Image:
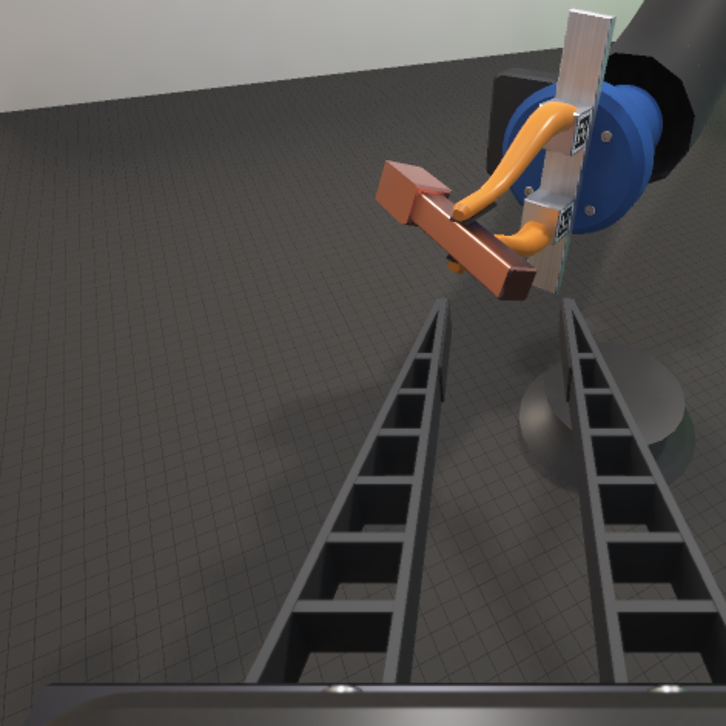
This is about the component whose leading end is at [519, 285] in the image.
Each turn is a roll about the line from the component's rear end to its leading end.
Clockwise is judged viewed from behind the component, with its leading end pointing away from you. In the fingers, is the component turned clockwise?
no
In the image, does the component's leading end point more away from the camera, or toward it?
toward
